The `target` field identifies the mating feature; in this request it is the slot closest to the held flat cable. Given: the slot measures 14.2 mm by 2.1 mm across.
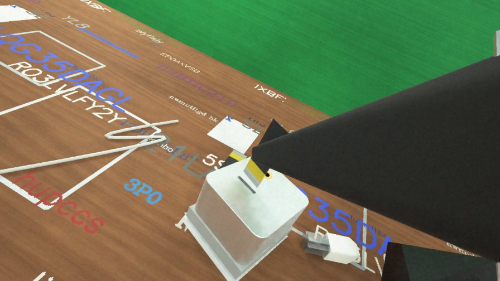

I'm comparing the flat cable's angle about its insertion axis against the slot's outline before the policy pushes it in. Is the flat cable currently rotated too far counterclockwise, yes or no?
No.

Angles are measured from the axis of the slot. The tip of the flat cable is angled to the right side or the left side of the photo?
It is angled to the left side.

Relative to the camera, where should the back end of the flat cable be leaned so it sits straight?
Toward the camera

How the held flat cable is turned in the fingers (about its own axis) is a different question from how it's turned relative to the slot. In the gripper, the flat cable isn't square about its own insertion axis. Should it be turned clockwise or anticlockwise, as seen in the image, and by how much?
clockwise, 15°
